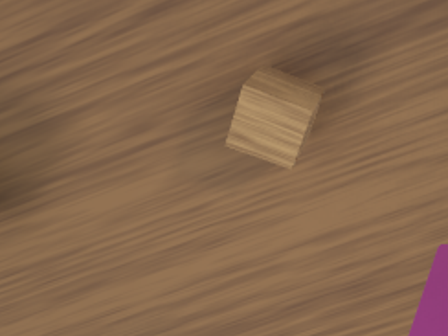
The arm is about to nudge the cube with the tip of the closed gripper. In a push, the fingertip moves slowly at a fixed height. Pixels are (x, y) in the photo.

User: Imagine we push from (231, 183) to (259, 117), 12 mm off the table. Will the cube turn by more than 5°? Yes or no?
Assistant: Yes
